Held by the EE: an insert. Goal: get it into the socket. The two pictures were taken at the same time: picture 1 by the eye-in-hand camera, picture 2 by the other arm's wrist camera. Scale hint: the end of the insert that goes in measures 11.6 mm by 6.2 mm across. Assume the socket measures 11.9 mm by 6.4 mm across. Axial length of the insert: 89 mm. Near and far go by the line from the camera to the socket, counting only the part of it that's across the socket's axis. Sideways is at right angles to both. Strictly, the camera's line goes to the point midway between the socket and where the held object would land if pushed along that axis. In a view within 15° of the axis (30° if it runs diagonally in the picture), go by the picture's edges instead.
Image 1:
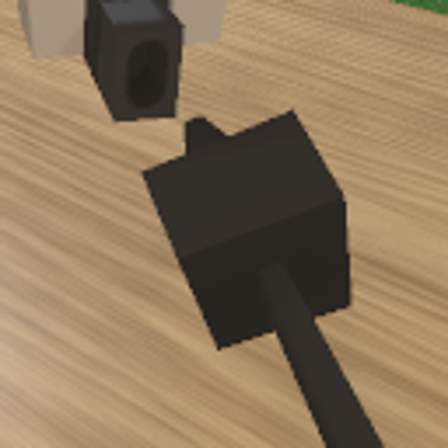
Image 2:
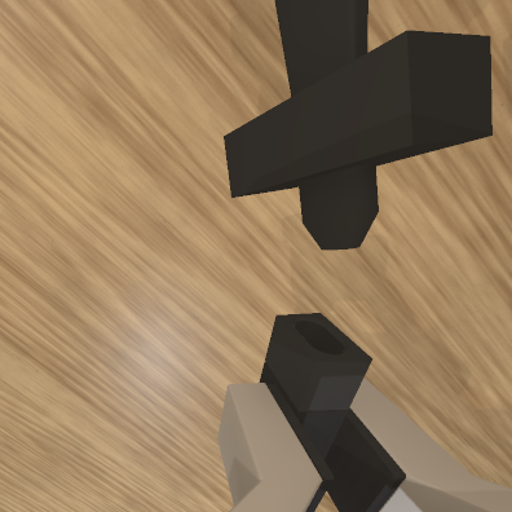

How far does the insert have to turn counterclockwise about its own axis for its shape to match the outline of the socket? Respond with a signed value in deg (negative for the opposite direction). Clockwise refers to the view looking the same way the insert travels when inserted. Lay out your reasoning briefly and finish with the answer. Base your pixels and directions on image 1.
Across its tip, its midline runs from [185, 133] to [207, 124]
Matched to the socket, that would run from [185, 131] to [207, 127]
So it's rolled about 23° counterclockwise
=> -23

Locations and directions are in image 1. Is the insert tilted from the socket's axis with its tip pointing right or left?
Left

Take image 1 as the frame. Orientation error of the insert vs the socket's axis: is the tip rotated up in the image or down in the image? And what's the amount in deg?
Up, 20 deg

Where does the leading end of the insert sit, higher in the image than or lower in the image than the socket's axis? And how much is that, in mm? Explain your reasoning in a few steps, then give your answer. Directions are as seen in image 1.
Tip at [196, 129], socket at [148, 76]
Gap along the axis ≈ 20.5 mm
Pushed straight in, it lands at [159, 73]
Its miss has a component of 3.2 px up in the image
Scale that way ≈ 5.78 px/mm
Offset = 3.2 / 5.78 = 0.6 mm
=> Higher, 0.6 mm
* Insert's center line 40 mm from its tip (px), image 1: [320, 382]
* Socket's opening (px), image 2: [319, 334]
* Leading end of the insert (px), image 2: [340, 248]
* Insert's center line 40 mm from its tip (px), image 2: [320, 13]
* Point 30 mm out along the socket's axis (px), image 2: [367, 194]
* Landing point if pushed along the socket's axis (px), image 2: [311, 336]

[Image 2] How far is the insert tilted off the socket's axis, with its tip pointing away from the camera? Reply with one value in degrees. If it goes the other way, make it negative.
-12
